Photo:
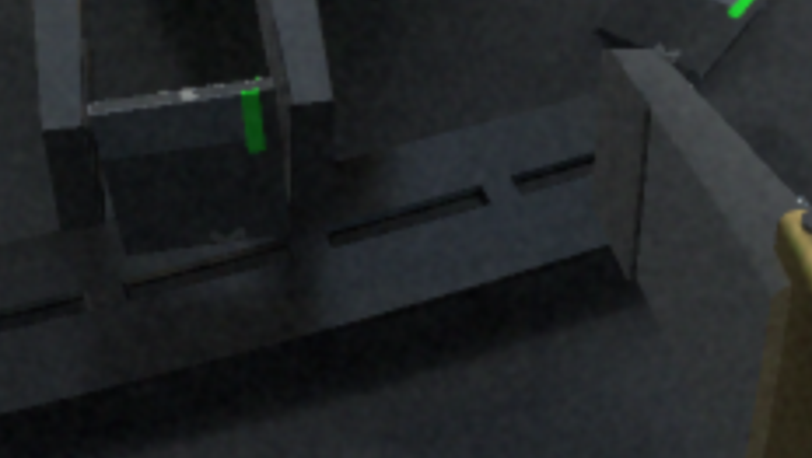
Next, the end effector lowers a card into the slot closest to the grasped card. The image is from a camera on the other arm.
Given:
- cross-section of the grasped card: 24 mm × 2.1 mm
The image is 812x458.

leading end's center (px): [207, 240]
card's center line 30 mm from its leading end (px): [183, 105]
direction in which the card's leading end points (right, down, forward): [0.05, 0.72, 0.69]
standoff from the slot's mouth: 0.0064 m
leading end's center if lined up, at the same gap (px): [207, 239]
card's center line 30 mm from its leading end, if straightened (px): [194, 84]
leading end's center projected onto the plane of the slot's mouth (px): [210, 269]
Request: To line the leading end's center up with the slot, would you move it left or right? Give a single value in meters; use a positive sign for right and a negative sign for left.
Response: 0.0000
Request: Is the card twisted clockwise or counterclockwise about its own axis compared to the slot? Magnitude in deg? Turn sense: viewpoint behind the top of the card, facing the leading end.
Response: clockwise, 11°
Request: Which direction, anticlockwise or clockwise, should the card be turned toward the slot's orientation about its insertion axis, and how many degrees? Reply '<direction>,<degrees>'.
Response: anticlockwise,11
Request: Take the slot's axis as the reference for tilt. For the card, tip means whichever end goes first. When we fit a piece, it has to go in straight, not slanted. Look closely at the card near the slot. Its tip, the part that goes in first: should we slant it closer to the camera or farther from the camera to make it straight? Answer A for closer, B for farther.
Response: A
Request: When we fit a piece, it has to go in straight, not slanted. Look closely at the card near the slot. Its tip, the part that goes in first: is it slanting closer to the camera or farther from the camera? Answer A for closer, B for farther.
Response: B
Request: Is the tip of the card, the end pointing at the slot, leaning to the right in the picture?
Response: Yes
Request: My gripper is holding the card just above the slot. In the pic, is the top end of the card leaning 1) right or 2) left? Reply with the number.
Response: 2
